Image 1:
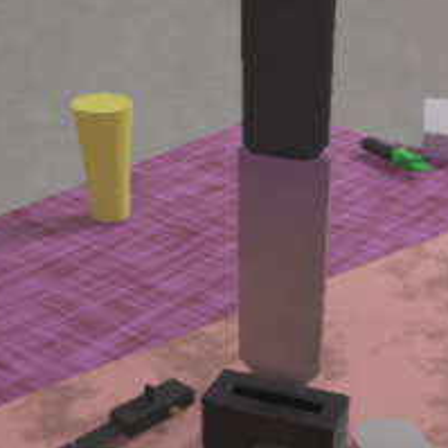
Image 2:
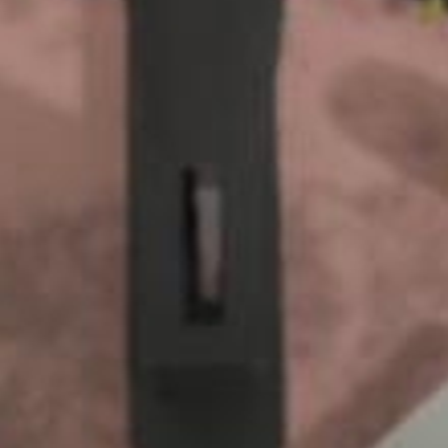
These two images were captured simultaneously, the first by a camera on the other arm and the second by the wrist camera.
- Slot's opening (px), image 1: (275, 396)
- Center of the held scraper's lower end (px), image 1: (279, 386)
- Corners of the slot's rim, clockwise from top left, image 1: (235, 382), (323, 402), (318, 412), (228, 391)
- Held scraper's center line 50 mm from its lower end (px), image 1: (283, 228)
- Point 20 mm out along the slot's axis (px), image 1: (277, 338)
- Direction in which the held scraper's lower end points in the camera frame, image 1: [-0.02, 0.83, 0.55]
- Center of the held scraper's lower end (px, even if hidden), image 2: (209, 230)
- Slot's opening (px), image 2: (201, 232)
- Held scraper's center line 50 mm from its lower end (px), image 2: (207, 135)
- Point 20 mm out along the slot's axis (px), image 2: (199, 200)
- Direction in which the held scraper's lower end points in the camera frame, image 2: [0.02, 0.27, 0.96]
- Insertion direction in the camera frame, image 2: [0.02, 0.27, 0.96]
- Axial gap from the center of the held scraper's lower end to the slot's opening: 3.0 mm
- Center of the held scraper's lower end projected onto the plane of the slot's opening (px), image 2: (209, 234)
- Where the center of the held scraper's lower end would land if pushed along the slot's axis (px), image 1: (278, 394)
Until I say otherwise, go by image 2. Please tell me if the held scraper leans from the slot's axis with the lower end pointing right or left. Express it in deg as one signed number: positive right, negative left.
0
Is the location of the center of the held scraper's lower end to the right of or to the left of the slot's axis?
Right
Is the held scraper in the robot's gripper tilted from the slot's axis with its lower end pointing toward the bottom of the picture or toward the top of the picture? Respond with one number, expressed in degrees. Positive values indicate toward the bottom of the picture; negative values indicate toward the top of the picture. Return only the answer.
0
